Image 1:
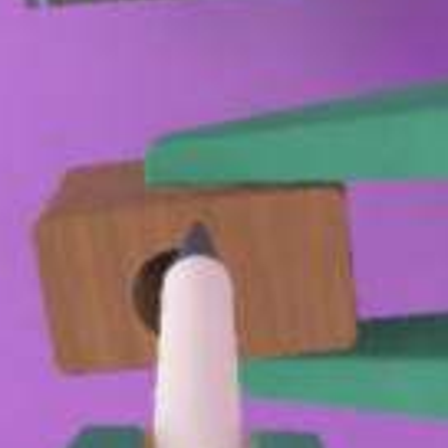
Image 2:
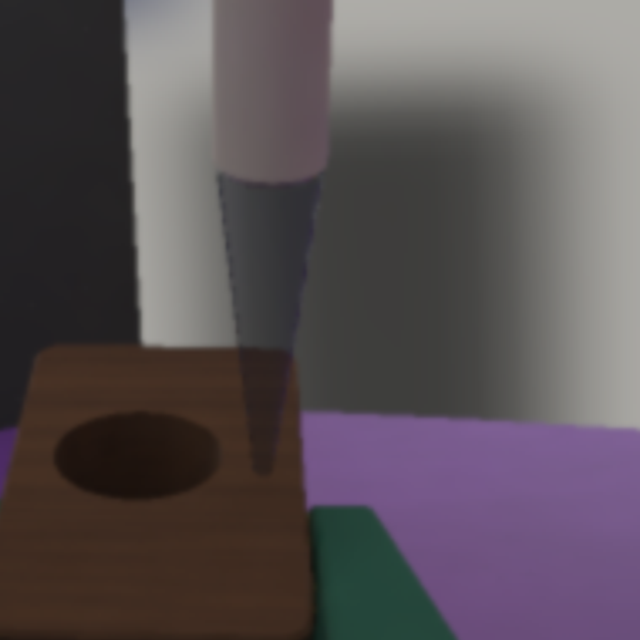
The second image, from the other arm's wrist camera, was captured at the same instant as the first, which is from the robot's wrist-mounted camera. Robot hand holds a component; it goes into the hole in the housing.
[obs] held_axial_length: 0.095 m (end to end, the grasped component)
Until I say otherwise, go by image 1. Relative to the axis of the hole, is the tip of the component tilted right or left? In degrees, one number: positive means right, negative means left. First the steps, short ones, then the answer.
Tip at (197, 225)
50 mm back along its center line: (197, 336)
If it were straight, that would be at (172, 336)
The difference has a component of 24.8 px right
At about 7.99 px/mm, that's 24.8 / 7.99 = 3.1 mm
Its tail end leans asin(3.1 / 50) = 4° that way, so its tip points left
Answer: -4

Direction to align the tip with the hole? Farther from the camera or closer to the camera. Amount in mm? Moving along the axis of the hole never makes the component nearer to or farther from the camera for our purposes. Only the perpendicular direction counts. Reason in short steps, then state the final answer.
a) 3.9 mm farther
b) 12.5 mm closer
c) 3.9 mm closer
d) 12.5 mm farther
Image 1: tip at (197, 225), hole at (181, 295)
Image 2: tip at (262, 470), hole at (138, 453)
Let g be the gap along the axis, d the offset away from image 1's camera, and s the offset to the right in image 1
s ≈ 0.0 mm
In image 1 it looks -11.4 mm out along the axis: 0.33 g + 0.94 d = -11.4
In image 2 it looks -1.8 mm out along the axis: 0.85 g + 0.21 d - 0.48 s = -1.8
Solving: g = 1.0 mm, d = -12.5 mm
Answer: d
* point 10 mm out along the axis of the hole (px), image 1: (177, 316)
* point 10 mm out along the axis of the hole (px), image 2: (136, 360)
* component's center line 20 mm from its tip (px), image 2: (267, 278)
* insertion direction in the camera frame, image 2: [0.00, 0.83, 0.56]
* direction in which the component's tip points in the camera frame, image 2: [0.01, 0.79, 0.62]
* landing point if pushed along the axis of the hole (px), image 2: (262, 479)
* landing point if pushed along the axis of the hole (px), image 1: (198, 223)
